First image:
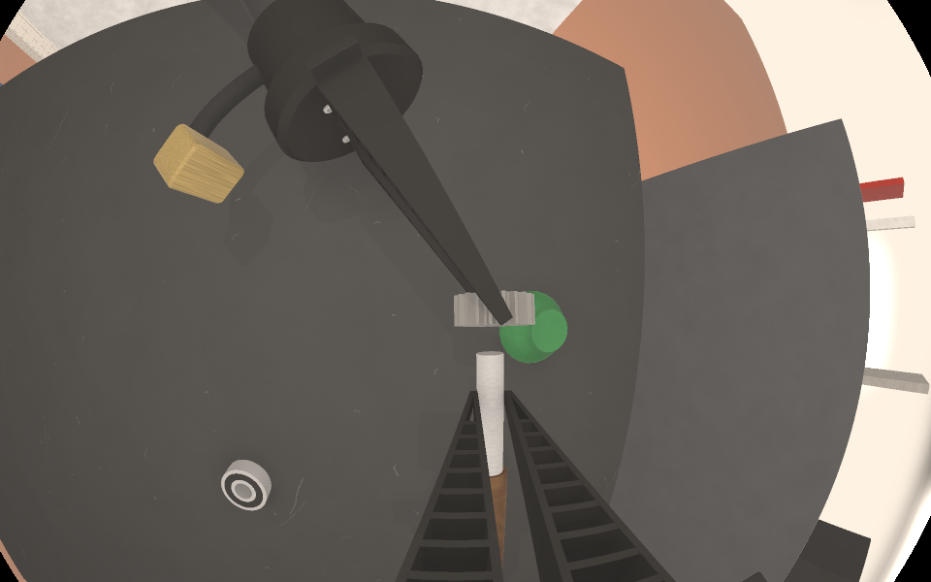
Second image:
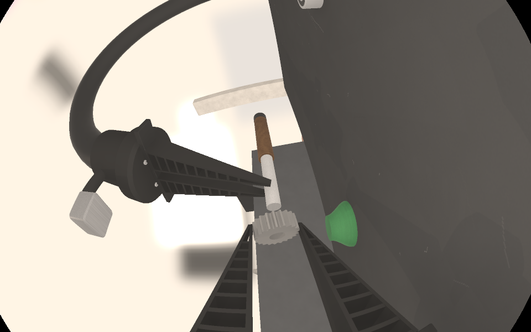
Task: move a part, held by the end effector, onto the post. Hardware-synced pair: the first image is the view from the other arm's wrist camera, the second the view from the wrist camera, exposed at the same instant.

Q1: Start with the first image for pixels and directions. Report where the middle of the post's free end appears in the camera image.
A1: [490, 353]

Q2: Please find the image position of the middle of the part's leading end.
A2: [494, 325]

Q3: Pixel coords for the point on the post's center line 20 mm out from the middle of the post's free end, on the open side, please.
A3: [489, 309]

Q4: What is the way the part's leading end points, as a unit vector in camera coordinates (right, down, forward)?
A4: [0.01, 0.99, -0.12]

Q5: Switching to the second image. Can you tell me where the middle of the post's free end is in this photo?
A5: [273, 207]

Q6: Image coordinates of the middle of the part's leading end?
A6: [273, 221]

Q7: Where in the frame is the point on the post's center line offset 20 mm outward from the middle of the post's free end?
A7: [277, 227]

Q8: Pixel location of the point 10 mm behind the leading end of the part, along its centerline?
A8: [276, 232]

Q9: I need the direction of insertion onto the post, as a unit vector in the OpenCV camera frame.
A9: [-0.08, -0.71, 0.70]

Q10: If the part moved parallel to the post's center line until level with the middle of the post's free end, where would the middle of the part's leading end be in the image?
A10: [271, 208]

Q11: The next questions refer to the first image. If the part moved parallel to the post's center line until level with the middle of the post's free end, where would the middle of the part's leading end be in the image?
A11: [495, 353]

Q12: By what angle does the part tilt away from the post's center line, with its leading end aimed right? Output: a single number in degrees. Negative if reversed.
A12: 0.0

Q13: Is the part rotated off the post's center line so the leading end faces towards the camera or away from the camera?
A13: Towards

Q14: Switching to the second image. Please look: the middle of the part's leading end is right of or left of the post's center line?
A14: Left
